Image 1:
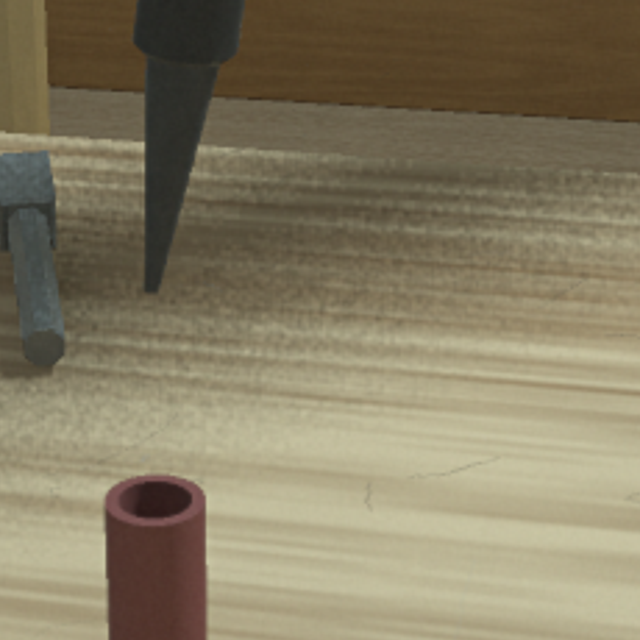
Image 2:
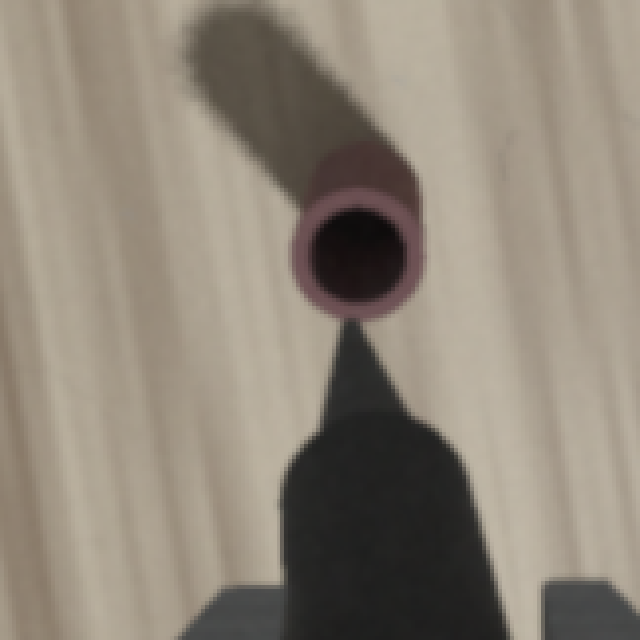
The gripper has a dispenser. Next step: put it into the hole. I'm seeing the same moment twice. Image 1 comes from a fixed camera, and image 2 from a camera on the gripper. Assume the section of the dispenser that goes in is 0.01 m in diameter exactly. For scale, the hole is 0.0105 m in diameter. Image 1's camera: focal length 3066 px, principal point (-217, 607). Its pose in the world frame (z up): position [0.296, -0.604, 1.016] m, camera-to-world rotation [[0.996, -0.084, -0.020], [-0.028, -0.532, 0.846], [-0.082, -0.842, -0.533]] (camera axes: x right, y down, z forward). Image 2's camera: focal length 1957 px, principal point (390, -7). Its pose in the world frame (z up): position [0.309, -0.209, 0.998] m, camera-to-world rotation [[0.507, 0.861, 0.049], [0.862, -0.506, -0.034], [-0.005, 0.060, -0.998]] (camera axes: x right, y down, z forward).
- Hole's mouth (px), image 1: (154, 499)
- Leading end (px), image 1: (151, 290)
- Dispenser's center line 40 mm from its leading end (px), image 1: (190, 8)
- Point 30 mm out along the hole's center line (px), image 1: (151, 308)
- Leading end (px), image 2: (350, 328)
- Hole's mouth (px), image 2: (357, 255)
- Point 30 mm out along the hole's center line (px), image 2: (350, 320)
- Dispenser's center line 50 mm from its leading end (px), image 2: (390, 603)
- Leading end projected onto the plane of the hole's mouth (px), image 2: (358, 256)
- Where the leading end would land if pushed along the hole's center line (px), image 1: (155, 499)
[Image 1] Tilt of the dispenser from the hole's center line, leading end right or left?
Left
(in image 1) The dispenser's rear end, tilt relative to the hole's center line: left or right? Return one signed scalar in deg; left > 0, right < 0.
-8.1
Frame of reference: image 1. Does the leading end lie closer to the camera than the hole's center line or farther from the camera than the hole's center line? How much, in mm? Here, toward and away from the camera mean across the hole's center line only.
0.0 mm
